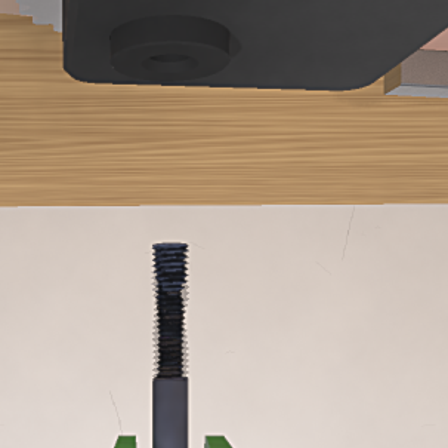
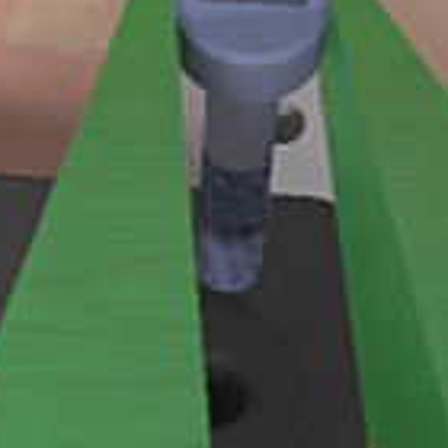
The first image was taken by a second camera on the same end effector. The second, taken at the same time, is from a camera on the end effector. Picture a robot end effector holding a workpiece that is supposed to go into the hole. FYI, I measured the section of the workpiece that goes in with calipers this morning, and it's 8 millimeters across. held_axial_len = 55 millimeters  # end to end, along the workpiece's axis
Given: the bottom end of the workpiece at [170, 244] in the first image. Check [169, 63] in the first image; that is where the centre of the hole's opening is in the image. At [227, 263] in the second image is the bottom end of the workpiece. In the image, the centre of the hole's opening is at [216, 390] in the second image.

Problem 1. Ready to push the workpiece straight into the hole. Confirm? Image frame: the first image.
Yes. It's lined up and straight, so slide it straight in.
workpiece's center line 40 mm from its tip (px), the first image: [170, 433]
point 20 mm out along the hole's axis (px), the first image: [169, 162]
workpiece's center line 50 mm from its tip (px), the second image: [249, 25]
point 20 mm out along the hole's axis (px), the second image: [222, 325]
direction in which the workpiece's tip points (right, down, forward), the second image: [-0.01, 0.62, 0.78]
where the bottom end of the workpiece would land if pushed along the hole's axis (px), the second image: [215, 390]
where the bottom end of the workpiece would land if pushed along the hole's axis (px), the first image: [170, 64]
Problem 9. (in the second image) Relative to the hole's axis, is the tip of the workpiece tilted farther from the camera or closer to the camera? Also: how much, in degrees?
0°
